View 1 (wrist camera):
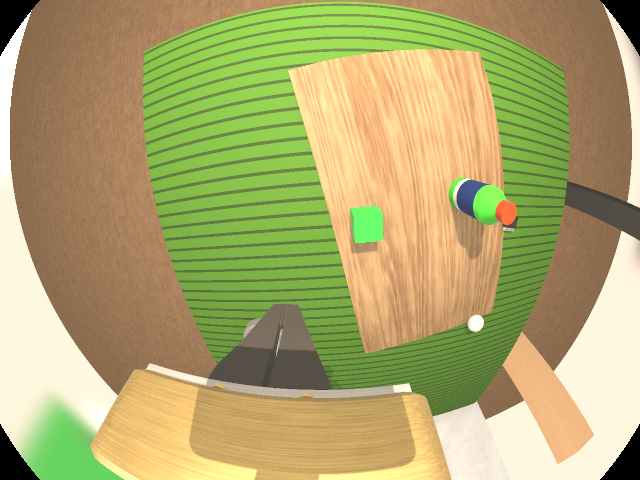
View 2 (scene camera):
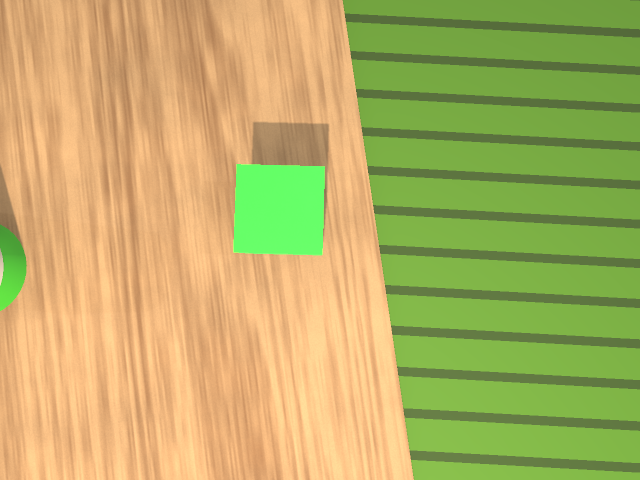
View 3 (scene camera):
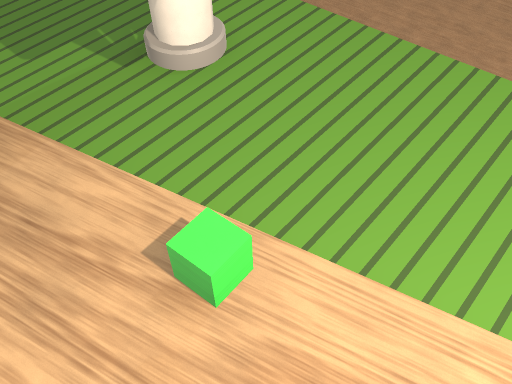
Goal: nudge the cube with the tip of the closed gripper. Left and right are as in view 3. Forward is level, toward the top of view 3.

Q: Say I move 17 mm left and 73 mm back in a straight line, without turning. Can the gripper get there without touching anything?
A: Yes.
